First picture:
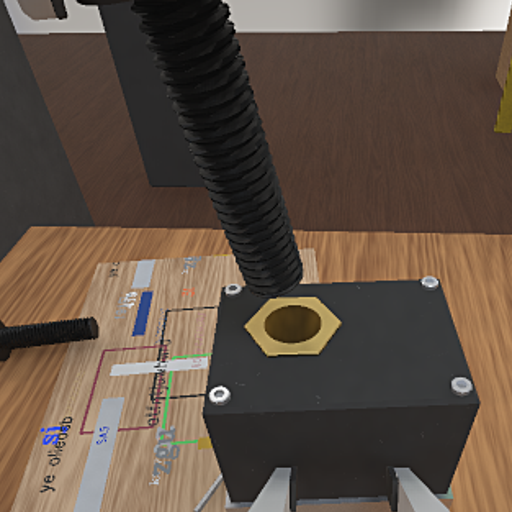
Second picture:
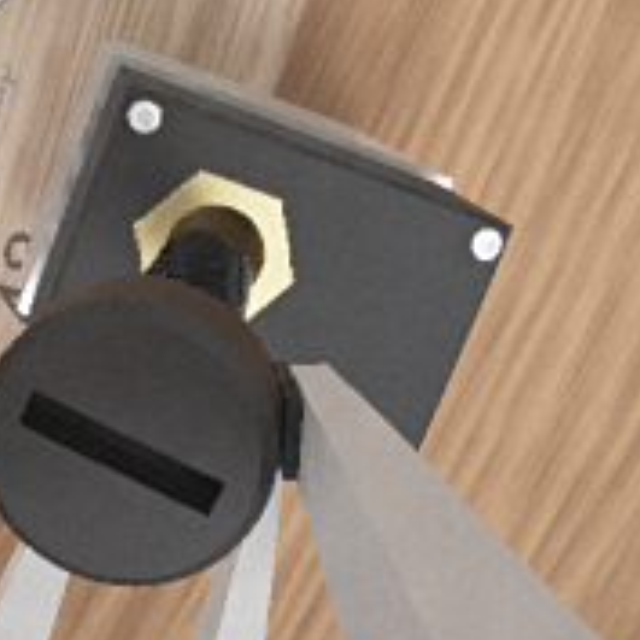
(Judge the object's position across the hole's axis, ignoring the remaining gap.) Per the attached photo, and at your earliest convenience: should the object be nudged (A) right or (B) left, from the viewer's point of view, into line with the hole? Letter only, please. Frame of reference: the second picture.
A
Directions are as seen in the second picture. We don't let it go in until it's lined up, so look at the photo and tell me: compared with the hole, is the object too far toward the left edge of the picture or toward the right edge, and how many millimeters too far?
Toward the left edge, 4.8 mm
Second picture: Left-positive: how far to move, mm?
-4.8 mm
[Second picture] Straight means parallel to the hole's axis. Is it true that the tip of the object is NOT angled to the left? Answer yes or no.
yes
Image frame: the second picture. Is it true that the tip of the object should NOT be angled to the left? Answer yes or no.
no
